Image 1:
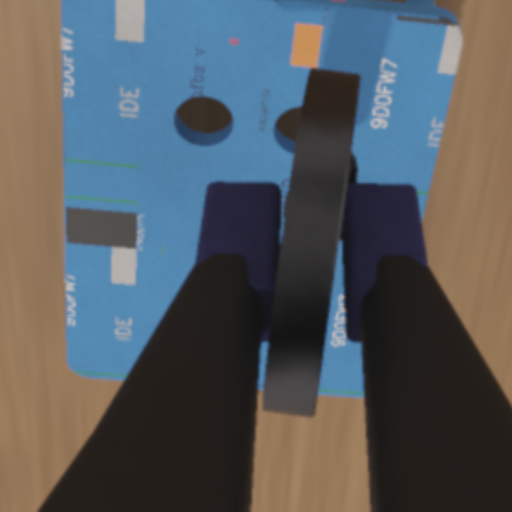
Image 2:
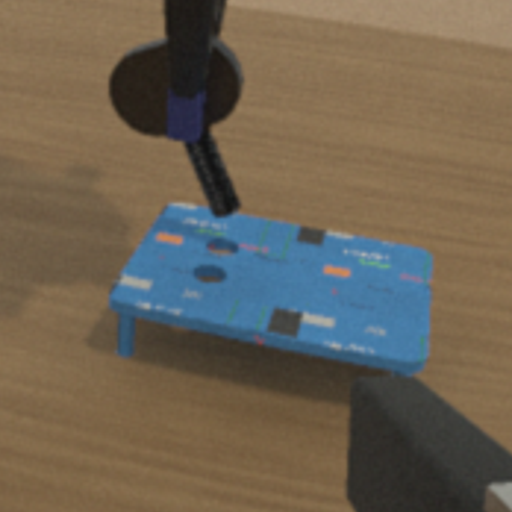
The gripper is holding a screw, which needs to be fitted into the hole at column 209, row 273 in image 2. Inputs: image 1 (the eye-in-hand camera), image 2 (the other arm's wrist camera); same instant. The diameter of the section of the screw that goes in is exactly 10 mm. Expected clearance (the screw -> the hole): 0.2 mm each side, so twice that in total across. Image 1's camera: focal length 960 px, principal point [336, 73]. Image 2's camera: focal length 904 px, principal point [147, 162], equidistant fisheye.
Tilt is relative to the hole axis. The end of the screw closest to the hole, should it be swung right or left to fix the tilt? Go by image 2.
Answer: It should be swung left.
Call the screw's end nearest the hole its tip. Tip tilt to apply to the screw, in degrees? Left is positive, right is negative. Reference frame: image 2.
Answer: +25°
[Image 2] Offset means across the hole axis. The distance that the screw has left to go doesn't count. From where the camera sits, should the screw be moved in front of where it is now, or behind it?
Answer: in front
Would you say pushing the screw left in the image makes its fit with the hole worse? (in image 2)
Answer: No
